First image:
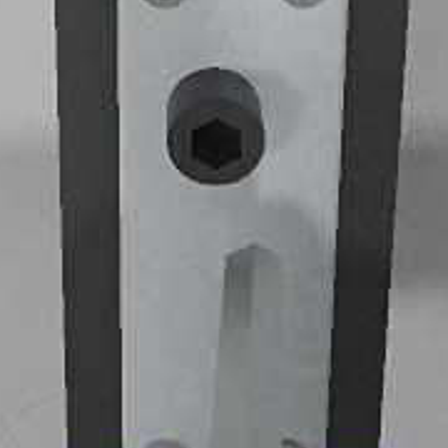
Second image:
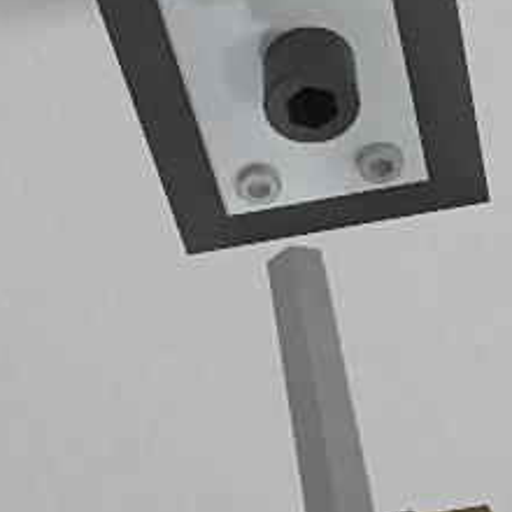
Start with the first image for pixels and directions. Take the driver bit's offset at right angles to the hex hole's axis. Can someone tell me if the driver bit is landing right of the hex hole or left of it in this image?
It's landing right of it.
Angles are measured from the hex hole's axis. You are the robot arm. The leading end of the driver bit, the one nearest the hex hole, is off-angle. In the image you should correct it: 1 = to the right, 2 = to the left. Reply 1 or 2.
2
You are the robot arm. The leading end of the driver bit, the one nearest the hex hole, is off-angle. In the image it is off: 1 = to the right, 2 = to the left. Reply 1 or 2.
1
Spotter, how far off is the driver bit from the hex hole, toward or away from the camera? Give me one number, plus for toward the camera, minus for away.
-0.7 mm
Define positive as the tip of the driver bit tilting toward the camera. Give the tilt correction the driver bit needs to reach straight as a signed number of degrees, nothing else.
5
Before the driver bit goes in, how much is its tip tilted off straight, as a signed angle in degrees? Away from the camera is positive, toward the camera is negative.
+5°
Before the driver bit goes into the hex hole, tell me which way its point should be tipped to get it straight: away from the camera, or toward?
Toward
